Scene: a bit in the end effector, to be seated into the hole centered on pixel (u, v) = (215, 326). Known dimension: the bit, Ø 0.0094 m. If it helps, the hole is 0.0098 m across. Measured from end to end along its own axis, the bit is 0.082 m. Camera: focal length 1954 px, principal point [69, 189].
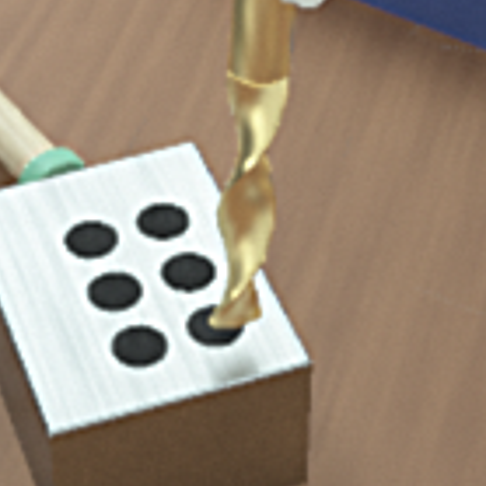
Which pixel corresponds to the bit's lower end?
[236, 318]
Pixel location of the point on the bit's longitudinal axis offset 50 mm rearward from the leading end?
[261, 45]
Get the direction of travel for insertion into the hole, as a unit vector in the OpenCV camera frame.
[0.06, 0.73, 0.69]
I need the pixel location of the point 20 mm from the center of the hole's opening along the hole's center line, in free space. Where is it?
[214, 240]
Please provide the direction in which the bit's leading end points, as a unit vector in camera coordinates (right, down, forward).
[-0.03, 0.84, 0.54]
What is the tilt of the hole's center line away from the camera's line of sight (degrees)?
43°
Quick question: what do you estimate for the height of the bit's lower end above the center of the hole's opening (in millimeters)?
6.5 mm
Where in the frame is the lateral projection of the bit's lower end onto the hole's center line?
[215, 298]
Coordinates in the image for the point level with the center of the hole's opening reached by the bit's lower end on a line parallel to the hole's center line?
[235, 345]
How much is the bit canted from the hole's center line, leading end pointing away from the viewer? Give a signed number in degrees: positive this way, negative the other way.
-11
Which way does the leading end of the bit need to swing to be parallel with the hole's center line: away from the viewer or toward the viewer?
Away
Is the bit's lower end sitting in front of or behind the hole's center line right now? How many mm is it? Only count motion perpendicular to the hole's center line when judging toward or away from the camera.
In front, 4.3 mm
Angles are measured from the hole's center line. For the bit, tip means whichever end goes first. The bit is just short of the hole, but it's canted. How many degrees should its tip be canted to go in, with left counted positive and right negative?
-4°
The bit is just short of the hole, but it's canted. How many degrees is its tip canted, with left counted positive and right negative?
+4°
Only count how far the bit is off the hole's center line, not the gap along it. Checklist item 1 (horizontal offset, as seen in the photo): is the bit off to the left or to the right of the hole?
Right
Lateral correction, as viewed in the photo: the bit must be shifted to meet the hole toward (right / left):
Left
